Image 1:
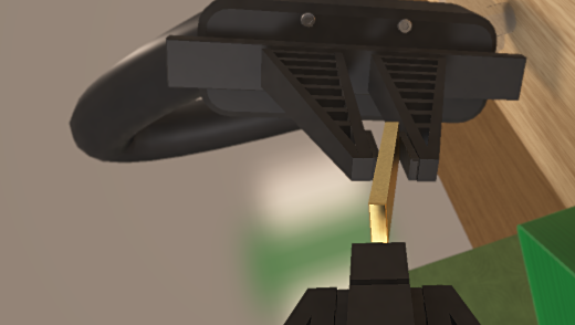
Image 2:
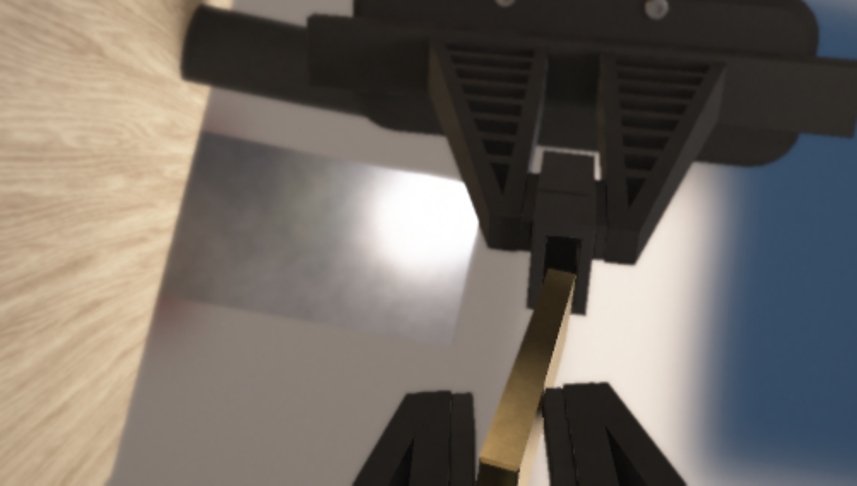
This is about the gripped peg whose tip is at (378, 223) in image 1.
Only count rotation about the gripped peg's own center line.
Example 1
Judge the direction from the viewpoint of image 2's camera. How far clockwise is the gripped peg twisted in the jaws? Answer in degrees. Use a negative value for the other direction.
9.4
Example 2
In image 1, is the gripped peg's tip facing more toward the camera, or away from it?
toward
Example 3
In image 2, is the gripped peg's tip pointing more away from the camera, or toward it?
away
